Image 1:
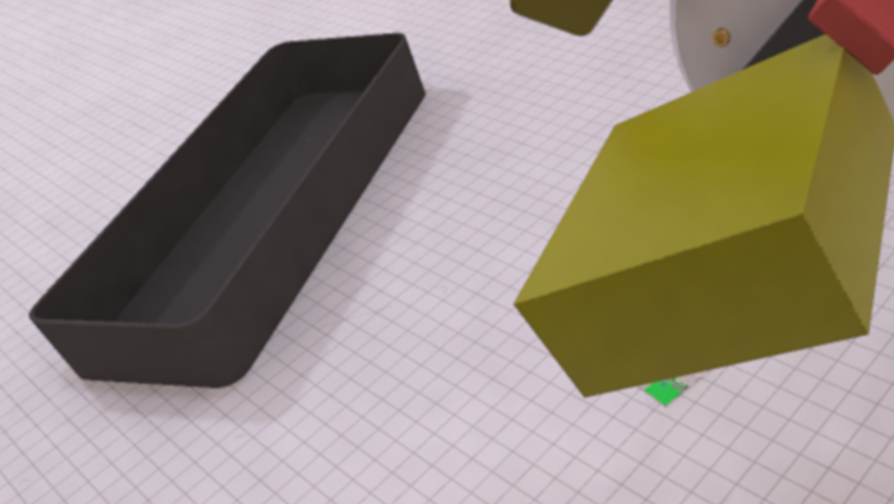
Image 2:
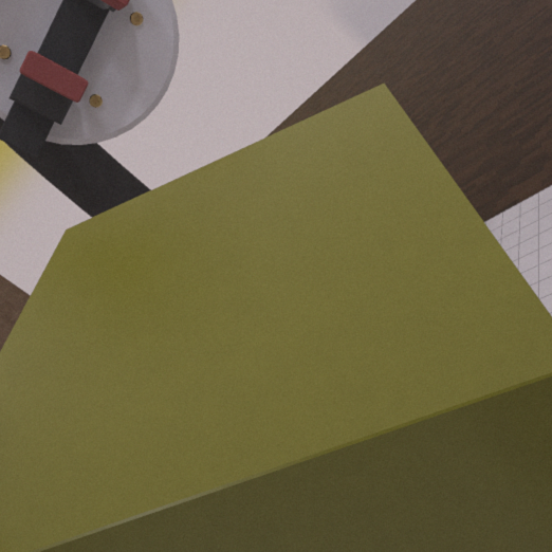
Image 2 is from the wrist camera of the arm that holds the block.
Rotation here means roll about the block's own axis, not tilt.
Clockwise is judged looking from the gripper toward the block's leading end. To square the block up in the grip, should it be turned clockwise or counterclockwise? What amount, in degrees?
Clockwise, 25.6°
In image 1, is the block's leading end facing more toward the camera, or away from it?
Toward
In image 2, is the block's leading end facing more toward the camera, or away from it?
Away
